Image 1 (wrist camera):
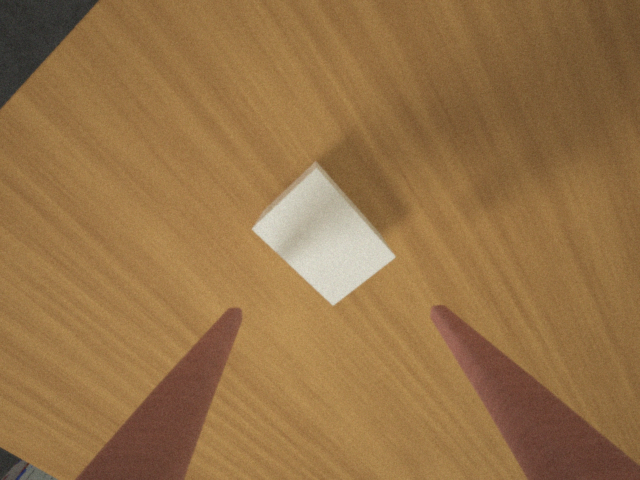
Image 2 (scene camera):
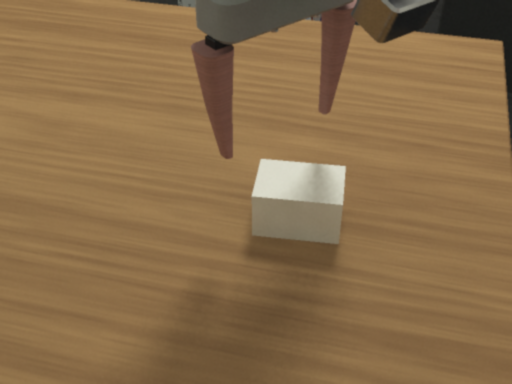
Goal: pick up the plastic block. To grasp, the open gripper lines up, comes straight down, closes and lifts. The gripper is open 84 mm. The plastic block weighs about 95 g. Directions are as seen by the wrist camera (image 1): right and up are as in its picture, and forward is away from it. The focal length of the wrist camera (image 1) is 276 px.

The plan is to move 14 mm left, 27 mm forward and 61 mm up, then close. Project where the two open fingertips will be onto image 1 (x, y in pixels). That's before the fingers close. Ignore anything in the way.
(229, 188) and (384, 187)

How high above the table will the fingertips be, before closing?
22 mm

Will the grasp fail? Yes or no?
Yes

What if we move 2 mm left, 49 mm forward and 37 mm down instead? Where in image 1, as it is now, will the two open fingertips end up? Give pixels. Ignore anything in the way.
(260, 352) and (395, 350)
